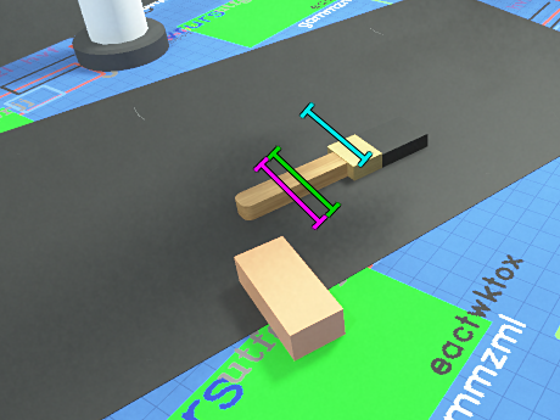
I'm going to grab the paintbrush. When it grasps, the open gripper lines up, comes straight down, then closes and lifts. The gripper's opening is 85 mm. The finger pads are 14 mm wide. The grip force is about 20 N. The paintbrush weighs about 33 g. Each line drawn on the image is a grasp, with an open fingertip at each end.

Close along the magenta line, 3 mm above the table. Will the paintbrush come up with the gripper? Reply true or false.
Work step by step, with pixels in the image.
Open fingertips: (261, 164) and (319, 222)
Way in: clear.
The fingers overlap it by 9 mm from their tips.
Width at the pads: 18 mm
Once gripped, the pads press on it head-on.
Weight: about 33 g
Center of mass: (343, 162), 49 mm horizontally from the middle of where it's gripped
The pads can hold that.
Answer: true
